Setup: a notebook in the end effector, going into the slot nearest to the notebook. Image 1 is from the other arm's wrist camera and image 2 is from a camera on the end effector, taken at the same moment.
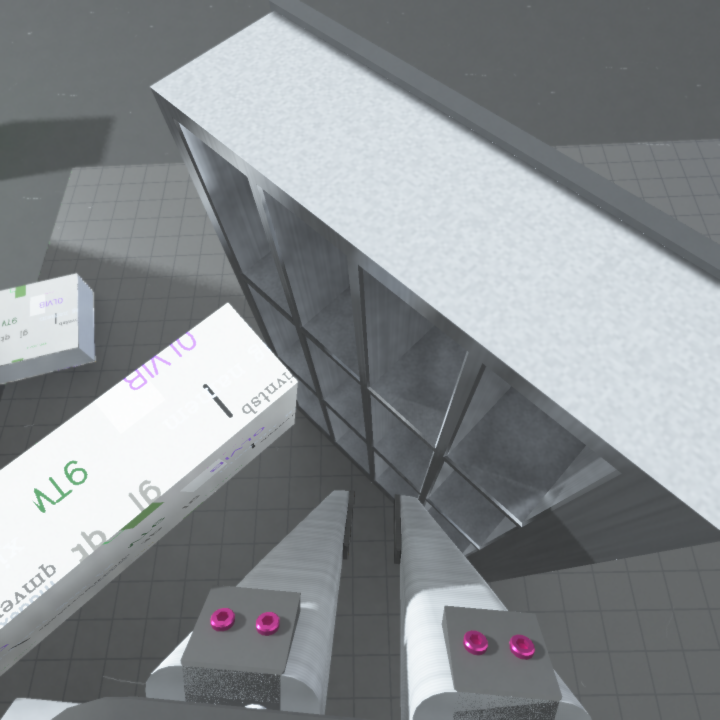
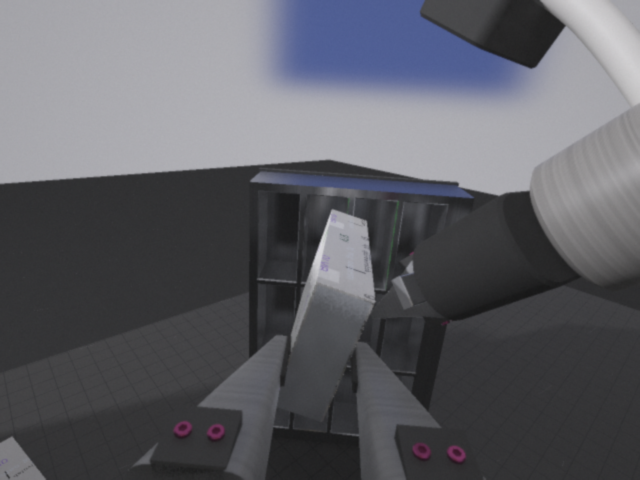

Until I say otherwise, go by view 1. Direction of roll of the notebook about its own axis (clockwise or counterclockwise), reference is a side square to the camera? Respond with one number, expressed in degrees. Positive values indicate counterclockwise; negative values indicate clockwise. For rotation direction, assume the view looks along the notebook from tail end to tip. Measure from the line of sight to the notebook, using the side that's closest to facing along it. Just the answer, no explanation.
12
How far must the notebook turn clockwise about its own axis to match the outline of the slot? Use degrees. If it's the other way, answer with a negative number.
-14
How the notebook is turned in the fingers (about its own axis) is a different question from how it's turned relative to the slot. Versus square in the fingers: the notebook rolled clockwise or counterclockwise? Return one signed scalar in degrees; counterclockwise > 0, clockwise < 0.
-14
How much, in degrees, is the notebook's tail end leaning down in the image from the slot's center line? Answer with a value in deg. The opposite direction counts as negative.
-2
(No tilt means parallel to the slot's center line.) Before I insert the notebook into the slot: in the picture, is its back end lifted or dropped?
Lifted
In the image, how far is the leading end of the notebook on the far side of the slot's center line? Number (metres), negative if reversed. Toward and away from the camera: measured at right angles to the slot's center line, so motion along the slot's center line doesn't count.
-0.0024
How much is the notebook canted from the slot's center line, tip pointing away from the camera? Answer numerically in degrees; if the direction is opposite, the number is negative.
-1
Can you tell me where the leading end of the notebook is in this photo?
(268, 375)
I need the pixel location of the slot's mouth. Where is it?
(317, 300)
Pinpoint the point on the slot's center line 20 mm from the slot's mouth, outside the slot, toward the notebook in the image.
(263, 346)
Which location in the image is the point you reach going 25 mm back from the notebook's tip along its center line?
(190, 438)
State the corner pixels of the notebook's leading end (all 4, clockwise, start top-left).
(228, 302), (298, 381), (294, 423), (249, 371)
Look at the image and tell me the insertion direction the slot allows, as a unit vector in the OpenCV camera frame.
[0.70, -0.65, 0.28]
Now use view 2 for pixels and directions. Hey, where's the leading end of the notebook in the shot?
(333, 257)
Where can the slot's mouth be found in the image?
(324, 242)
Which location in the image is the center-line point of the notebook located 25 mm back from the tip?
(331, 273)
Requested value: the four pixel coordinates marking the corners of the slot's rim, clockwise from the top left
(306, 195), (348, 198), (340, 285), (301, 282)
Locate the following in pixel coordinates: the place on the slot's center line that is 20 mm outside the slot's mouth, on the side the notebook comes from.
(323, 252)
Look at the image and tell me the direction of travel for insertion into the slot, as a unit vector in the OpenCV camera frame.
[0.07, -0.34, 0.94]
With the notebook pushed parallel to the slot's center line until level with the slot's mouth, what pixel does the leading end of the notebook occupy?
(333, 244)
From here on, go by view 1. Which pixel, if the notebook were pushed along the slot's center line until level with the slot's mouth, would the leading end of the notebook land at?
(335, 316)
